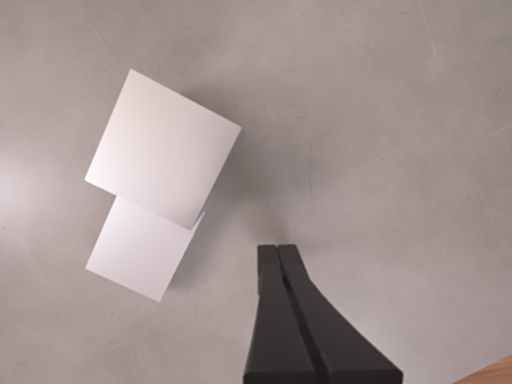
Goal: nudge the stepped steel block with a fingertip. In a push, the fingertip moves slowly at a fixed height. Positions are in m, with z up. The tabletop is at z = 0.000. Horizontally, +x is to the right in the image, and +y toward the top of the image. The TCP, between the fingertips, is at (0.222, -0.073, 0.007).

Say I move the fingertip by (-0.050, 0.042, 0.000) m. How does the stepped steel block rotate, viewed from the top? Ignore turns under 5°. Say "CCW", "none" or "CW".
none
